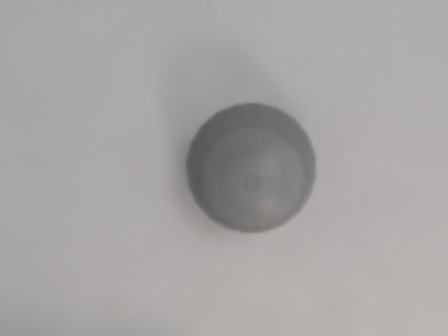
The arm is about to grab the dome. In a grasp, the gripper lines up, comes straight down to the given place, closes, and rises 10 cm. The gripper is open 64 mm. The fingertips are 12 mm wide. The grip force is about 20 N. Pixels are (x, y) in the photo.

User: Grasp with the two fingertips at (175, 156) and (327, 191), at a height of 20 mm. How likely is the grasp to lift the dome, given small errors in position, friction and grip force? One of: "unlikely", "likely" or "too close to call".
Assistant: unlikely
